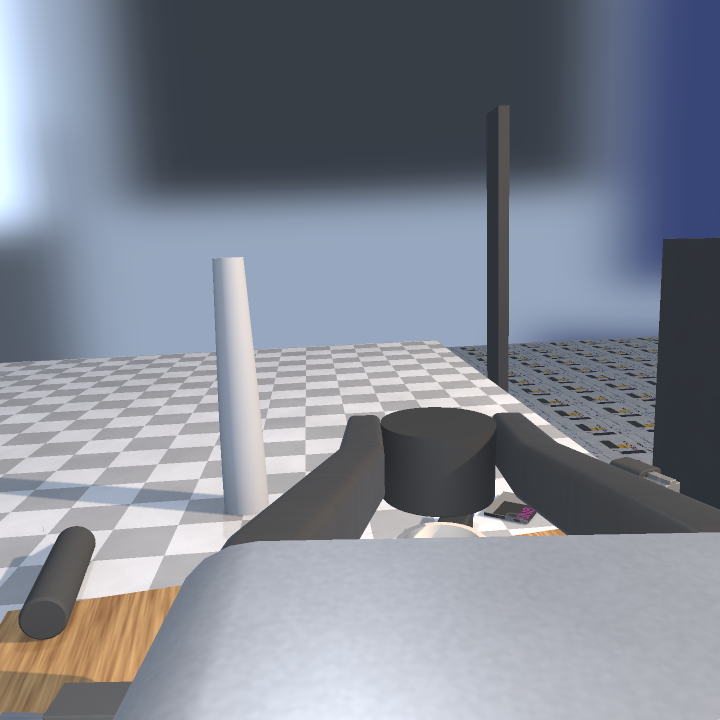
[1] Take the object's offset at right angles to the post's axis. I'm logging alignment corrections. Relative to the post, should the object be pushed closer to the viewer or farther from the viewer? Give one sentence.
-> It should be pushed closer to the viewer.
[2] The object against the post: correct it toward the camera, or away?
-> toward the camera
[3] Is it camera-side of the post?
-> No.
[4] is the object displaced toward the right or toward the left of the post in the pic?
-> toward the left
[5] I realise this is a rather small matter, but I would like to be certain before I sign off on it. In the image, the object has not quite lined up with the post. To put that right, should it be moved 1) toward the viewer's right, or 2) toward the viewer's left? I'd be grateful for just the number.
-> 1
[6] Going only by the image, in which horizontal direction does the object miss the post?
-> Leftward
